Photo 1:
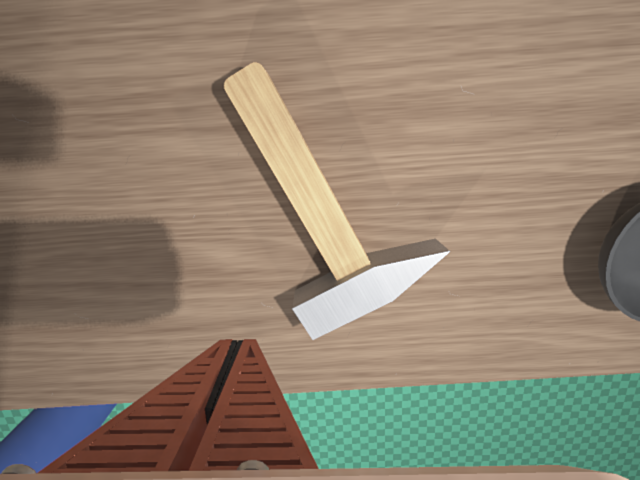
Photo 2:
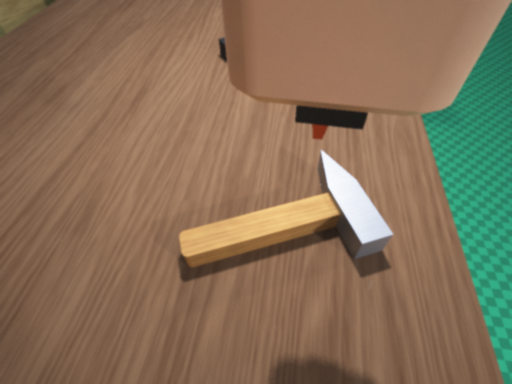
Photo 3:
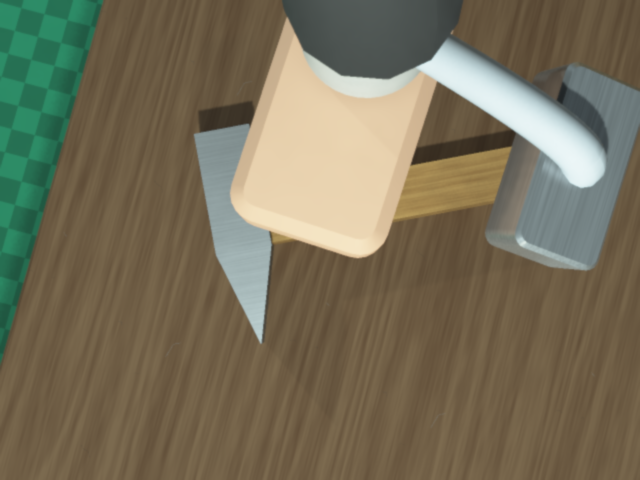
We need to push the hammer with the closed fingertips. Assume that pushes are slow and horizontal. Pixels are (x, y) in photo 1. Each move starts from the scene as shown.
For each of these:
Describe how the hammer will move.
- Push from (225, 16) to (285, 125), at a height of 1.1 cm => It slides along with almost no turn.
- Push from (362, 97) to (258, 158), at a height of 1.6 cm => It slides, and turns counterclockwise by about 20° (seen from above).
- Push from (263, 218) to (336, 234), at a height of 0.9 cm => It slides, and turns clockwise by about 25° (seen from above).
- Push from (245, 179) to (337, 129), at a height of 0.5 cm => It slides, and turns clockwise by about 30° (seen from above).
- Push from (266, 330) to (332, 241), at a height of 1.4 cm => It slides, and turns clockwise by about 45° (seen from above).
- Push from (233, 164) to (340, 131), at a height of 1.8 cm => It slides, and turns clockwise by about 30° (seen from above).
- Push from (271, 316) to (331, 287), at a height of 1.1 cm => It slides along with almost no turn.
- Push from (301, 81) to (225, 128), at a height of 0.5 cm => It slides, and turns counterclockwise by about 20° (seen from above).
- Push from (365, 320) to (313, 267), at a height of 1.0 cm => It slides, and turns clockwise by about 40° (seen from above).
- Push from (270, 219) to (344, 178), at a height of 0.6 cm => It slides, and turns clockwise by about 35° (seen from above).
